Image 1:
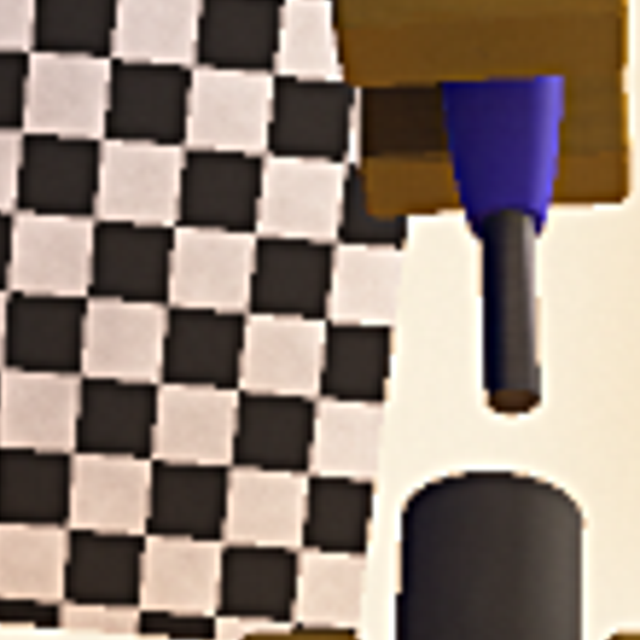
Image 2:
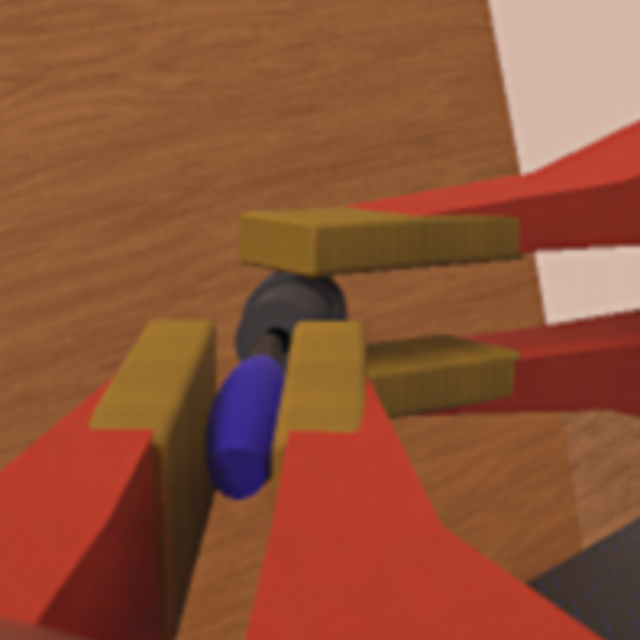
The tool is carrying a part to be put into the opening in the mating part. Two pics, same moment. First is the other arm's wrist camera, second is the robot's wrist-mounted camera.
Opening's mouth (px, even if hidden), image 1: [492, 519]
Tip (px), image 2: [268, 347]
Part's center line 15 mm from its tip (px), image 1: [505, 206]
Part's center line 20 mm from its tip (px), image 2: [257, 393]
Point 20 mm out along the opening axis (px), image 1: [502, 260]
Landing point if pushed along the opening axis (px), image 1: [508, 518]
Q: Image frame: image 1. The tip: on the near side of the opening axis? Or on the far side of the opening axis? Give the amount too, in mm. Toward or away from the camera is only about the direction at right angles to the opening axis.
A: 0.2 mm to the near side
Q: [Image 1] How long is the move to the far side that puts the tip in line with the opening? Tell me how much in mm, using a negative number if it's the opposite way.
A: 0.2
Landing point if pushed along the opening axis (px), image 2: [278, 335]
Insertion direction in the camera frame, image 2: [0.09, -0.25, 0.96]
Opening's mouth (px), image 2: [277, 342]
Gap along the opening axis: 8.6 mm
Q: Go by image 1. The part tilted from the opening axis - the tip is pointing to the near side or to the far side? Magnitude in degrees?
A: 4° to the far side
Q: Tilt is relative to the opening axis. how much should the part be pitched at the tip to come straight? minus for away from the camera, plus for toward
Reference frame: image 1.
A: +4°
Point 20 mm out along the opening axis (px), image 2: [253, 375]
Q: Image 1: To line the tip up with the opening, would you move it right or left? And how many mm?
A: 1.0 mm left
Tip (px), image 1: [513, 402]
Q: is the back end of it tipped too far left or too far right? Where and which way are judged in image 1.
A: left
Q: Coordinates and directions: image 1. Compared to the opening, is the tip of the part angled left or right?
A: Right.
